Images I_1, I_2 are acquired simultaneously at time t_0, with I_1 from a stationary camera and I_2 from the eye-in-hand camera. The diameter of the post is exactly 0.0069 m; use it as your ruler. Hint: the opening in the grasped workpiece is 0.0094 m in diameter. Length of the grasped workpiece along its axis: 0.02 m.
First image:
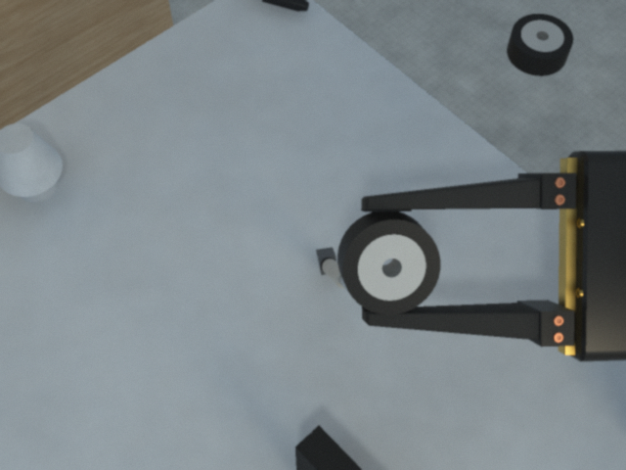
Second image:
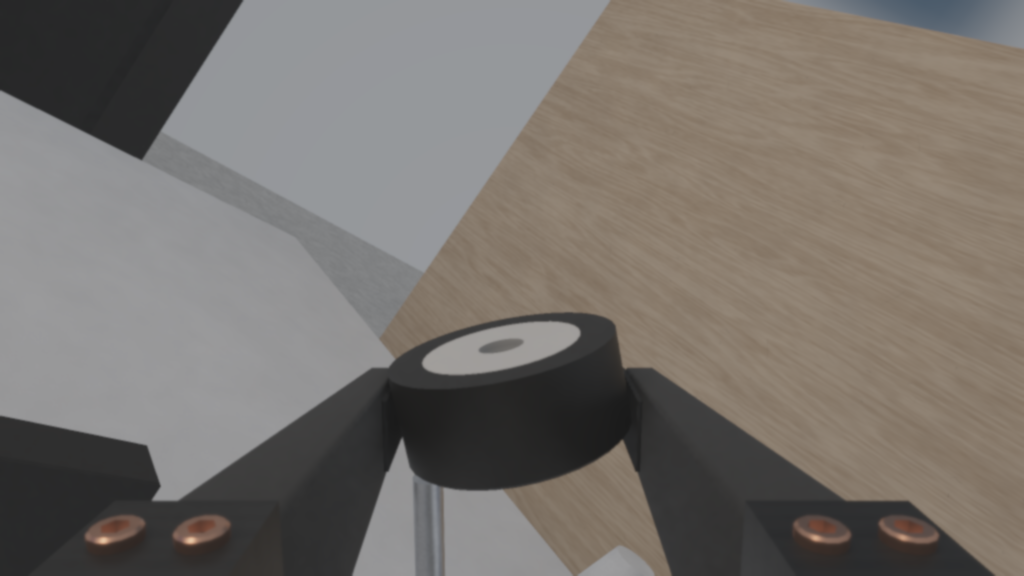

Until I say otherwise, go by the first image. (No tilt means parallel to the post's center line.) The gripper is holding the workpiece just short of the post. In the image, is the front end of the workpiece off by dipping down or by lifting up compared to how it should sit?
up

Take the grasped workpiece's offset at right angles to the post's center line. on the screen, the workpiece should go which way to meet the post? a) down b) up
a

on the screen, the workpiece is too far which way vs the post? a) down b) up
b
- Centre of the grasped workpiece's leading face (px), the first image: (384, 255)
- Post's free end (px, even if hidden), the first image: (359, 293)
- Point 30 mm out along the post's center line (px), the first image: (369, 302)
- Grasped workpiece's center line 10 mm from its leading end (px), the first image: (388, 261)
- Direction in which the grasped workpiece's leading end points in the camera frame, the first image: [-0.10, -0.26, 0.96]
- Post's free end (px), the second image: (427, 477)
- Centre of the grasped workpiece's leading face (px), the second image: (519, 436)
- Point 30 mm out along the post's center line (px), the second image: (424, 347)
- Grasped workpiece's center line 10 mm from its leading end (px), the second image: (510, 391)
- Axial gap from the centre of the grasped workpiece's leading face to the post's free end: 13.8 mm
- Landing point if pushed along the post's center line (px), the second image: (519, 498)
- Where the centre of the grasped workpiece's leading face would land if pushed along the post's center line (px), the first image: (379, 253)
